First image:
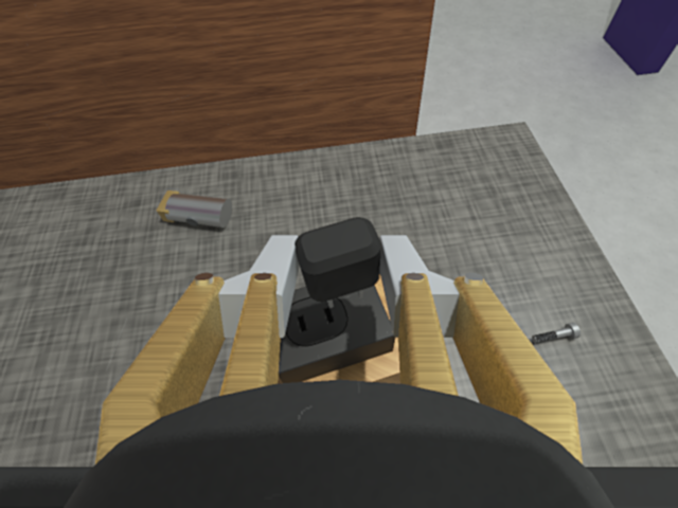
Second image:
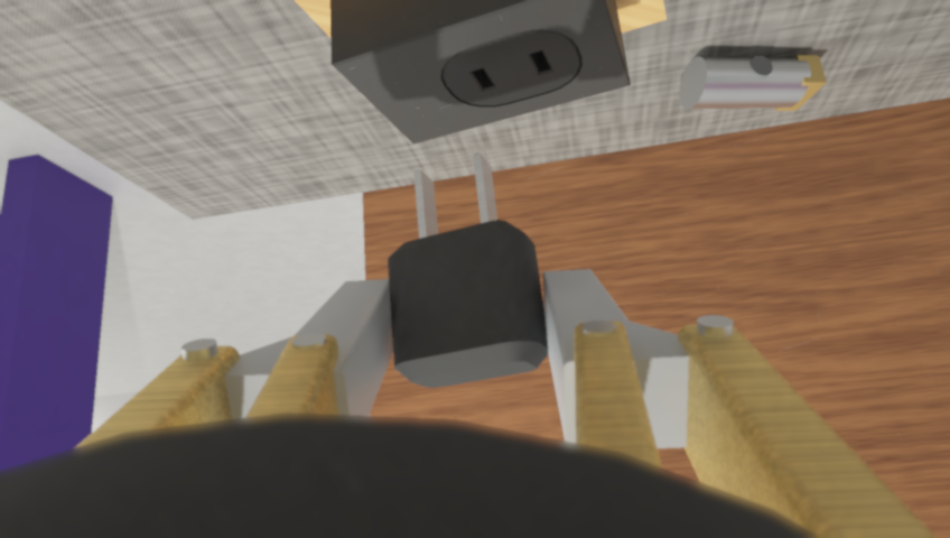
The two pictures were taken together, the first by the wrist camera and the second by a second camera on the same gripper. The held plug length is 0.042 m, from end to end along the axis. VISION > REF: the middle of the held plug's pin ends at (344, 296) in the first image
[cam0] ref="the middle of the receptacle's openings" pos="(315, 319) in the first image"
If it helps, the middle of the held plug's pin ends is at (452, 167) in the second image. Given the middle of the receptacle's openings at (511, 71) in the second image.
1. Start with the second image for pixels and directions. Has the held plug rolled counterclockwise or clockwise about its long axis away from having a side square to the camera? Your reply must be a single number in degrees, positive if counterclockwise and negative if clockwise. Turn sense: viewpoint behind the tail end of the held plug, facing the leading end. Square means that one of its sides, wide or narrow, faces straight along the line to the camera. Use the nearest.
19.7

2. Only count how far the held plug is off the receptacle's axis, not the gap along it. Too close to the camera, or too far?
Too far.

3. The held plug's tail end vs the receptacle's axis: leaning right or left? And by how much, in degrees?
1.3° right

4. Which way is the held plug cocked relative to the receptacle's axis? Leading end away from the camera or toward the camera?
away

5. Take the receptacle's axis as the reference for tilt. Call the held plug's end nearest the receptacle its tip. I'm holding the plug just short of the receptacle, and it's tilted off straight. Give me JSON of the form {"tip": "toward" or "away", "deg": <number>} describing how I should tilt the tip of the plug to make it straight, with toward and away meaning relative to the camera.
{"tip": "toward", "deg": 1.6}

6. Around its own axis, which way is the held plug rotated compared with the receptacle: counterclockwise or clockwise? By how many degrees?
0.4° clockwise

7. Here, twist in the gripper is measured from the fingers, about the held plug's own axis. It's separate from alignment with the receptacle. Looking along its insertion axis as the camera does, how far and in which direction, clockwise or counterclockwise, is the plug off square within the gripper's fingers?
It's 17.3° counterclockwise off square in the fingers.
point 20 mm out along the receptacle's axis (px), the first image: (310, 299)
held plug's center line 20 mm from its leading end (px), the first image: (341, 273)
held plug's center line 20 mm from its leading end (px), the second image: (462, 260)
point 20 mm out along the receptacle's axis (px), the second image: (521, 157)
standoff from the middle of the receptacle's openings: 20.1 mm
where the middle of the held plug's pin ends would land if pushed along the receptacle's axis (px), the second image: (445, 81)
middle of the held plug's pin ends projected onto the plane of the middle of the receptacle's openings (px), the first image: (346, 316)
